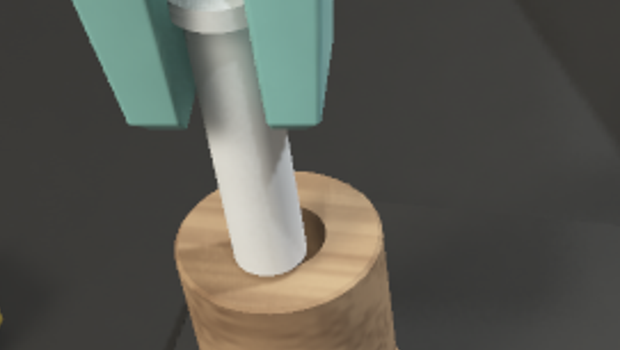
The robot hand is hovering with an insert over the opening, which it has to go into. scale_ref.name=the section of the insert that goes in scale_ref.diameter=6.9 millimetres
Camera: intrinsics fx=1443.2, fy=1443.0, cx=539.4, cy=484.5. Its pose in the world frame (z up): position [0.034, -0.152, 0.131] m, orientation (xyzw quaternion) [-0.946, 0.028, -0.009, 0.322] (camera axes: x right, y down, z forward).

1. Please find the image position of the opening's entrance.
(278, 236)

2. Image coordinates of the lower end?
(270, 250)

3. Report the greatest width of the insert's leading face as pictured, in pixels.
73

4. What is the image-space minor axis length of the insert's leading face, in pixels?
49

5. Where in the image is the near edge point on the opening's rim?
(285, 268)

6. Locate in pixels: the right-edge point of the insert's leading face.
(306, 244)

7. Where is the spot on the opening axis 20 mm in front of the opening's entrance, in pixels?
(245, 63)

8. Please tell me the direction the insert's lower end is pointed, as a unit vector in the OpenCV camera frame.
[0.00, 0.61, 0.79]

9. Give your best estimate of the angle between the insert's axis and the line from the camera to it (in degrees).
48

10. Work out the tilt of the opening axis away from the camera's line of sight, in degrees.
48

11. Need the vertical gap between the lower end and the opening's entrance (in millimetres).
1.0

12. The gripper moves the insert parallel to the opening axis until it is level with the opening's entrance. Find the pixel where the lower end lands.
(272, 258)

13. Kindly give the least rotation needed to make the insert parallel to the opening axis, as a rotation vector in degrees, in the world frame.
[0, 0, 0]

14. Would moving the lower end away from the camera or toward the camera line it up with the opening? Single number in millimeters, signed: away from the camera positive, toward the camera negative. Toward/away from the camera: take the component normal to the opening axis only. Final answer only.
2.9

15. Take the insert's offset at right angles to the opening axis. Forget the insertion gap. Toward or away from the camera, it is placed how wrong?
Too much toward the camera

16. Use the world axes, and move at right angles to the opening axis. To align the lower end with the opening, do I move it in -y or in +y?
+y

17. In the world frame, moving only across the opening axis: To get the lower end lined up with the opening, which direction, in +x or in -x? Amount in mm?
0.5 mm +x

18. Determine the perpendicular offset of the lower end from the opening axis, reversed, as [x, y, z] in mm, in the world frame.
[0.5, 3.0, 0.0]
